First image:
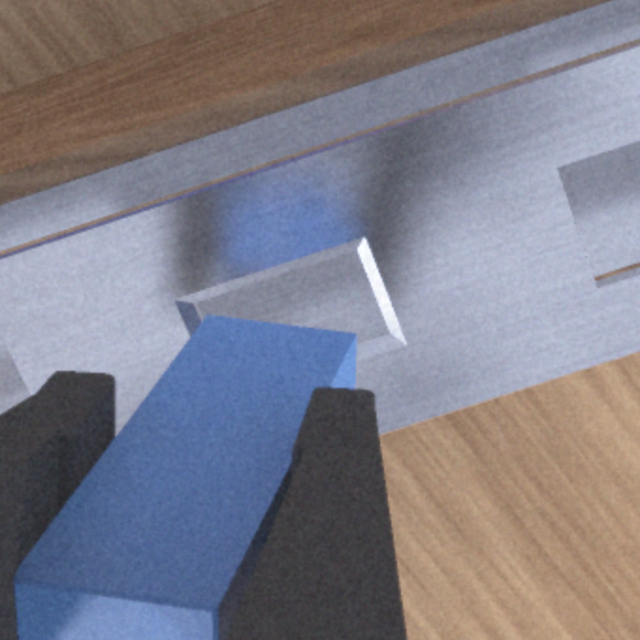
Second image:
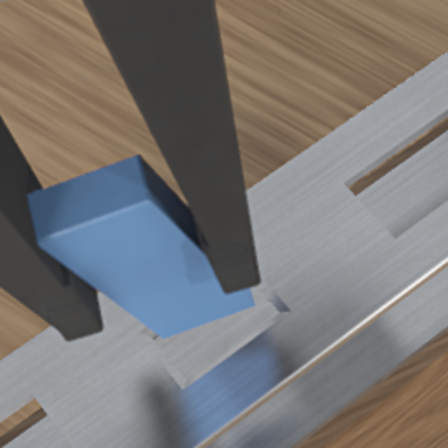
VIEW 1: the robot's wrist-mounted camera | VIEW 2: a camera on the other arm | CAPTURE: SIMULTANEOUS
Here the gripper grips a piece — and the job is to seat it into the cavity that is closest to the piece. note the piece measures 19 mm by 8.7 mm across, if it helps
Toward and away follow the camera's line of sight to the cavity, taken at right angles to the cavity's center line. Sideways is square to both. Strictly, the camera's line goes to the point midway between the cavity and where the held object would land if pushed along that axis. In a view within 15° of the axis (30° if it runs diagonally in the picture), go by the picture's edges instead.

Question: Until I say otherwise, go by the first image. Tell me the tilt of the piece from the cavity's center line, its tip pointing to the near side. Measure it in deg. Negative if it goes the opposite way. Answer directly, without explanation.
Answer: 6.7
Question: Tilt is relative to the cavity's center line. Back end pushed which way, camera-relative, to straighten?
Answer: Toward the camera.
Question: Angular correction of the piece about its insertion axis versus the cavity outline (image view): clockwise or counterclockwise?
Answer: counterclockwise
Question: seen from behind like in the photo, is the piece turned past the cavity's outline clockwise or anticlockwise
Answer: clockwise
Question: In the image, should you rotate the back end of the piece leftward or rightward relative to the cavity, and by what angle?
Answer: Rightward, 8.1°
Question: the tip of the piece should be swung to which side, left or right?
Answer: left
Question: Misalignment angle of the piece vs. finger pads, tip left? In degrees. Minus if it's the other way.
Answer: -7.6
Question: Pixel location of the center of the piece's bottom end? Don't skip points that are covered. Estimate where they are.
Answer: (282, 353)
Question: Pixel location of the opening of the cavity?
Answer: (291, 322)
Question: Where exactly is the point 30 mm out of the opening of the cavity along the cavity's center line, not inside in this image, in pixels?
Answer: (260, 430)
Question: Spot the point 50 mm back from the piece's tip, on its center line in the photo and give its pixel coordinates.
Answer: (125, 614)
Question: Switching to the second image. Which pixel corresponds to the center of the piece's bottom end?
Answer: (204, 303)
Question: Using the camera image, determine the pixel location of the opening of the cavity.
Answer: (214, 321)
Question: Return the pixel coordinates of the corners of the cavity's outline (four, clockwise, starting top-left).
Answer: (149, 333), (242, 267), (278, 310), (185, 378)
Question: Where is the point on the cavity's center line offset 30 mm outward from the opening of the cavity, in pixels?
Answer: (180, 252)
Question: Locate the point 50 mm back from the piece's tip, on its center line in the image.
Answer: (94, 204)
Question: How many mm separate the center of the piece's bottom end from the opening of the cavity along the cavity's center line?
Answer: 9.3 mm
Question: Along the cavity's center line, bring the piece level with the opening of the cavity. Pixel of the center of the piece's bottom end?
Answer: (214, 322)
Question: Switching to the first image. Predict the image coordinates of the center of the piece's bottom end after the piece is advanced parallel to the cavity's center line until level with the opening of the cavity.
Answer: (290, 323)
